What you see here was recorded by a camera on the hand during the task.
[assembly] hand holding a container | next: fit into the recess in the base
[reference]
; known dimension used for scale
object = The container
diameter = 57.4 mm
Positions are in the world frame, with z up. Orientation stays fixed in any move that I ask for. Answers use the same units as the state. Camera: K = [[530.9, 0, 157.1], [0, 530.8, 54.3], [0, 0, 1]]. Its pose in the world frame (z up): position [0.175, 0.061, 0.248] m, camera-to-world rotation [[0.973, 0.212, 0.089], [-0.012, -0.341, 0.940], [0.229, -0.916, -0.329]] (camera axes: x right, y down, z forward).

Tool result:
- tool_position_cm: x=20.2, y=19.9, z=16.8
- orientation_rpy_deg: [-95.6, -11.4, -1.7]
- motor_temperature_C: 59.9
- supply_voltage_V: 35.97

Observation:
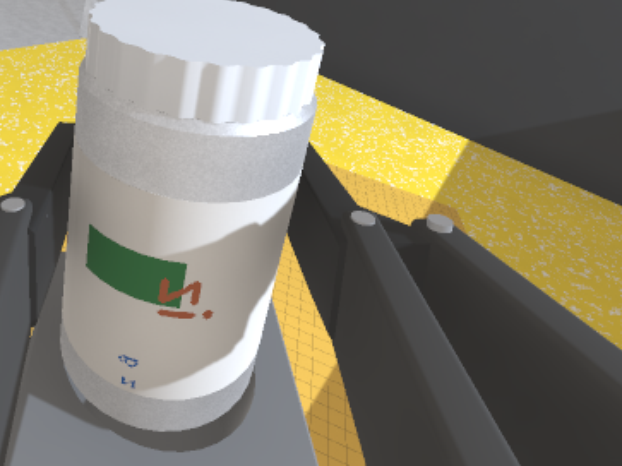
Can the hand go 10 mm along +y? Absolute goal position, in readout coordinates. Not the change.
x=20.2, y=20.9, z=16.8
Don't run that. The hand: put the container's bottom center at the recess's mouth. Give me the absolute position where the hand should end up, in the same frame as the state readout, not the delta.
x=20.4, y=20.1, z=16.3
